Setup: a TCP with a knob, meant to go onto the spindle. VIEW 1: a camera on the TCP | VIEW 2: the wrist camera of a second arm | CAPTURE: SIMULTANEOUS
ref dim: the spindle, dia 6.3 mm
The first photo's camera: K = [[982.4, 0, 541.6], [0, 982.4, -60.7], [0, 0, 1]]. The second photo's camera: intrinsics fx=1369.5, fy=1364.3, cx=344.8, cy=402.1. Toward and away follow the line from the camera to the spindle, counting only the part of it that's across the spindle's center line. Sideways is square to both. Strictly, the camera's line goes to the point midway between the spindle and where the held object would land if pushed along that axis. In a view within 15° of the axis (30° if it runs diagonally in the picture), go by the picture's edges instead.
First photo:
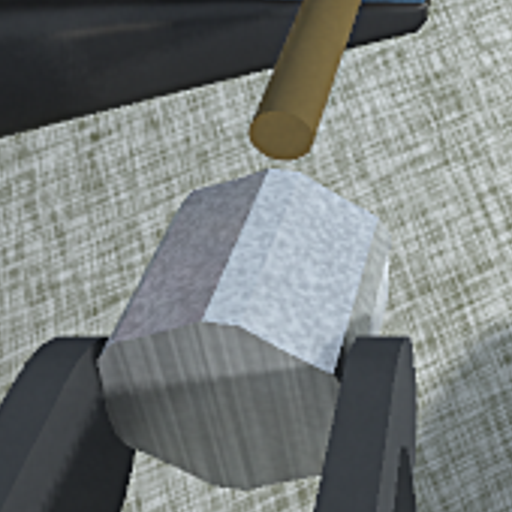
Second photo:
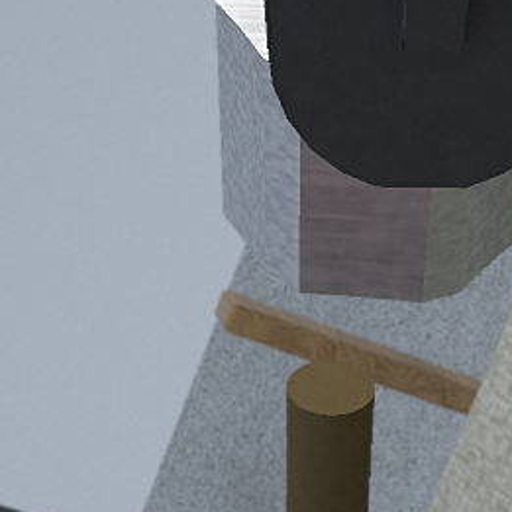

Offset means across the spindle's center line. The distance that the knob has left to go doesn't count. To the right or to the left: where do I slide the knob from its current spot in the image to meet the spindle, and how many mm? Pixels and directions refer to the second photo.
To the left, 2 mm
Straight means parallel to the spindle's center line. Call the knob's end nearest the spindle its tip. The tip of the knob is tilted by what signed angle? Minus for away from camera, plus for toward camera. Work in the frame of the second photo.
-2.6°
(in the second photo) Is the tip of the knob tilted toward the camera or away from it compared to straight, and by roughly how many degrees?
Away from the camera, 2.6°
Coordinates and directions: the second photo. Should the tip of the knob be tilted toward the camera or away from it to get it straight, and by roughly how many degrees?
Toward the camera, 2.6°
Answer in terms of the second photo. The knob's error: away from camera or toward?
Away from the camera.
